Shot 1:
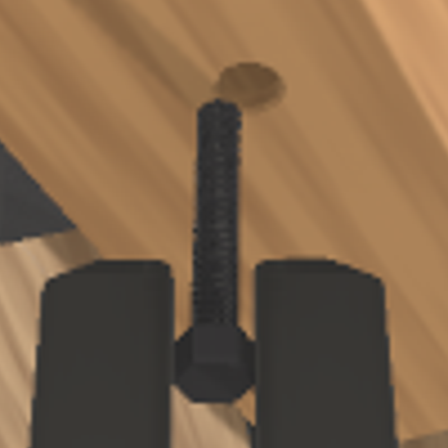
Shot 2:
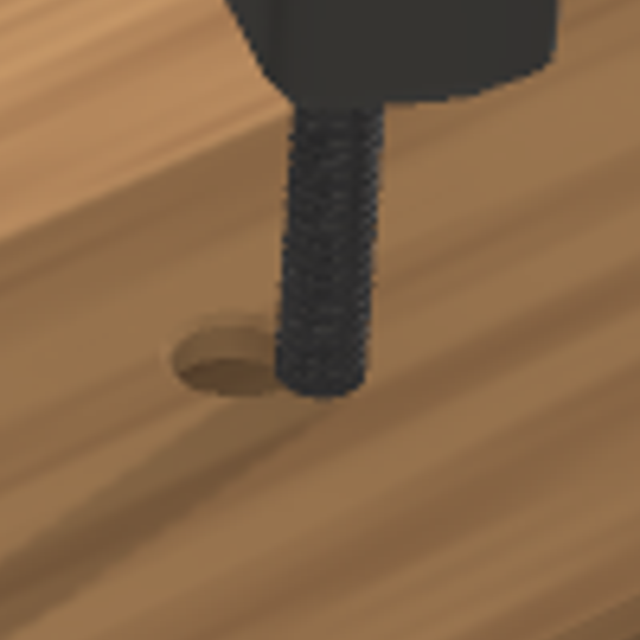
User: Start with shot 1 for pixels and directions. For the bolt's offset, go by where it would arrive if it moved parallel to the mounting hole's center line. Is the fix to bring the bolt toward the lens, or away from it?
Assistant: Toward the lens, 2.2 mm.

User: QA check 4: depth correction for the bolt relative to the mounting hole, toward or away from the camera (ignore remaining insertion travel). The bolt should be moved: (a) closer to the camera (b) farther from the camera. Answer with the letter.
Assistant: a

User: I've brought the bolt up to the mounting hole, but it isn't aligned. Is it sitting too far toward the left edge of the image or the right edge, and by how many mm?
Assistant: The left edge, 1.9 mm

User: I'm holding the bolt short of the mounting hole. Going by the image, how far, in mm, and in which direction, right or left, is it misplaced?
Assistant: 1.9 mm, left
